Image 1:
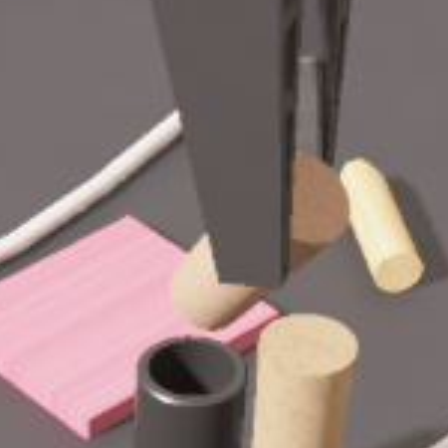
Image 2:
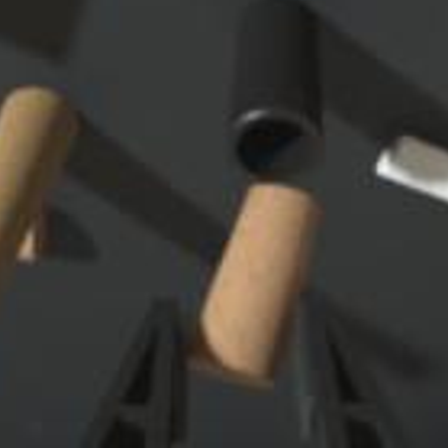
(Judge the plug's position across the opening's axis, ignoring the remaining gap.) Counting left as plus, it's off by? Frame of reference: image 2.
-2.0 mm
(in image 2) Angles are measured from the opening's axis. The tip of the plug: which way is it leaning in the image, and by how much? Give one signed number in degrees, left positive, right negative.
-14°
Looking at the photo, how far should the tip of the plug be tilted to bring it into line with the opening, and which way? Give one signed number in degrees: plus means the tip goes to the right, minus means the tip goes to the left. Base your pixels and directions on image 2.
-14°
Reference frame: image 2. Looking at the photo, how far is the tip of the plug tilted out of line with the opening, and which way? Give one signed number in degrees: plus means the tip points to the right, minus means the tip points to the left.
14°
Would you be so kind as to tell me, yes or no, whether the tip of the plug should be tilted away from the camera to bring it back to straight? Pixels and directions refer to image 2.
Yes
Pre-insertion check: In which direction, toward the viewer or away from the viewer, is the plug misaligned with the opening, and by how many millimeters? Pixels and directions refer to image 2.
Away from the viewer, 0.9 mm
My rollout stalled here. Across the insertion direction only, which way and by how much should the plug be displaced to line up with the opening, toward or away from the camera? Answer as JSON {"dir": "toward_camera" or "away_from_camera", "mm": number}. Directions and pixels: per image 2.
{"dir": "toward_camera", "mm": 0.9}
